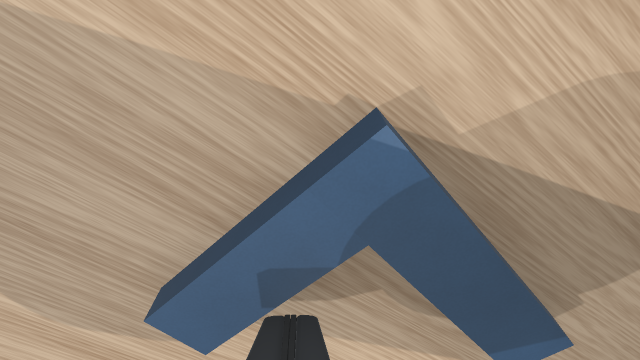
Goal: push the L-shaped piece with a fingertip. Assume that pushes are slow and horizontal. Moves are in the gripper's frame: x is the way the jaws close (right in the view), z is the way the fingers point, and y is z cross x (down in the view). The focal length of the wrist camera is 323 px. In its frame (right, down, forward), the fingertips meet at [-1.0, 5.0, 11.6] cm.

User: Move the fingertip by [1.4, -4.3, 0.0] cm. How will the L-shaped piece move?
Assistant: It slides, and turns clockwise by about 20° (seen from above).

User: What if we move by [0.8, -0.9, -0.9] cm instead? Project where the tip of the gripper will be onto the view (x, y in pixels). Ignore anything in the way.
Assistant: [311, 325]

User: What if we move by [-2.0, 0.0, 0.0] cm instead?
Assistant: [234, 321]

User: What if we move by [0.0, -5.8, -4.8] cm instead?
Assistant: [248, 341]
